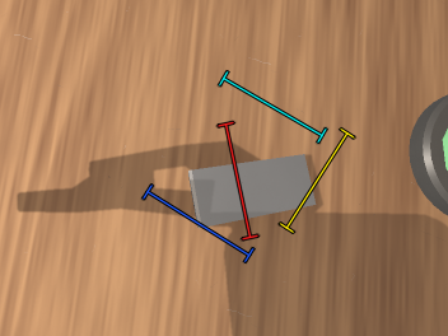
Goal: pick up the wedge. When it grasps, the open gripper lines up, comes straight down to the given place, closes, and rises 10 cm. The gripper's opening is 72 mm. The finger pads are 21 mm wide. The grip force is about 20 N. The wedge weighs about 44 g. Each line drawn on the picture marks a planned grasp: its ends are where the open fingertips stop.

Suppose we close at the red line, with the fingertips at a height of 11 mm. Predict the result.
It's held firmly, and lifts cleanly.
